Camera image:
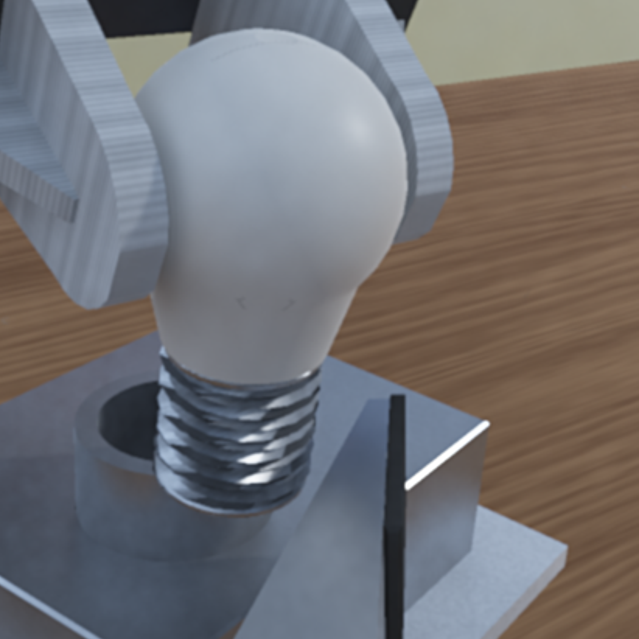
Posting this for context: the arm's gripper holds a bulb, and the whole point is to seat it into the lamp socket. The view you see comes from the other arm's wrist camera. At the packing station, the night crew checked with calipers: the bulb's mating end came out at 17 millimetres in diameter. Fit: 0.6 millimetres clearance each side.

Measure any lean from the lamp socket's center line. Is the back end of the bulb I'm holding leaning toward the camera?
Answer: Yes.
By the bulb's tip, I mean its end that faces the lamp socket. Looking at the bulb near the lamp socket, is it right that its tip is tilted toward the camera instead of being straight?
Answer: No
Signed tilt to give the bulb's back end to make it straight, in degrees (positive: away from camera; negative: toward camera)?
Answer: +3°
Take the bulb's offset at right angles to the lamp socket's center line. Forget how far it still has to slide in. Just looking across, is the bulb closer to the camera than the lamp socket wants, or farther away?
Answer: closer
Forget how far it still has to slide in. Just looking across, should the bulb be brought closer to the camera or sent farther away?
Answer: farther away
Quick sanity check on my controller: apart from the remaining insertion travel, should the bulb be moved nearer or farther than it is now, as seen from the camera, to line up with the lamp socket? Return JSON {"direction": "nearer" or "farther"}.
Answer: {"direction": "farther"}
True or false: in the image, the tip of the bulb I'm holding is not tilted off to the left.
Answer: False
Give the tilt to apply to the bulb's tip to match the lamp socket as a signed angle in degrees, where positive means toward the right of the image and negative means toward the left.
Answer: +3°
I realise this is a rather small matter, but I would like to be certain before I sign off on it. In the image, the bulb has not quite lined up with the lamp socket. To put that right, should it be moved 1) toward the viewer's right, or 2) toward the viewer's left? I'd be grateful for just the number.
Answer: 2
